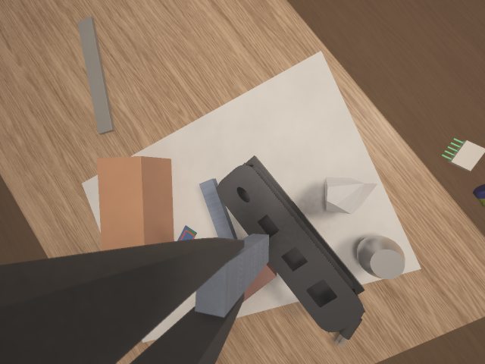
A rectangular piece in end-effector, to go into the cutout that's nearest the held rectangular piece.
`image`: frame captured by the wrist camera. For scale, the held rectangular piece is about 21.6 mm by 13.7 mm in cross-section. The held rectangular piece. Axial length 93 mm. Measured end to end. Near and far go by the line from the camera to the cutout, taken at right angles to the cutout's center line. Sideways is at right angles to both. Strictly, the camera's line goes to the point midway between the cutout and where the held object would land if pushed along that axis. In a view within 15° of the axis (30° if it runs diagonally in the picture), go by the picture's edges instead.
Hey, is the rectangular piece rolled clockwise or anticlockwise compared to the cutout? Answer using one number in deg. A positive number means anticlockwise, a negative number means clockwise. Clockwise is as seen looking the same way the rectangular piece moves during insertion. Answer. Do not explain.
-39
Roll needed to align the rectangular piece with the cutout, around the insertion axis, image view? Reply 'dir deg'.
ccw 39
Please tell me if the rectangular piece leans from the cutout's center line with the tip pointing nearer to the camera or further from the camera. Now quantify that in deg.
6° further
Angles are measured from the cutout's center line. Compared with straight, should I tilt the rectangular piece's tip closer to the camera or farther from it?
Closer to the camera.
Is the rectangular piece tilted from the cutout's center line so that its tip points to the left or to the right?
Right
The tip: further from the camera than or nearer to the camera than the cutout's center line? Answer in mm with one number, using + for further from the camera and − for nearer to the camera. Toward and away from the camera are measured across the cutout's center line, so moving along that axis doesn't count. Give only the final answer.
+0.7
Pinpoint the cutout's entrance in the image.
(268, 226)
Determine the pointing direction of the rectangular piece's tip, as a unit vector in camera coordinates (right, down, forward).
[0.31, 0.10, 0.95]
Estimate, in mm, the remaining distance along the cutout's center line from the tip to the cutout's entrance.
Can't tell exactly at this size: probably 45 to 71 mm. A closer look would help.
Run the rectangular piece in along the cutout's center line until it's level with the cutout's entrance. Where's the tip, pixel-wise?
(270, 227)
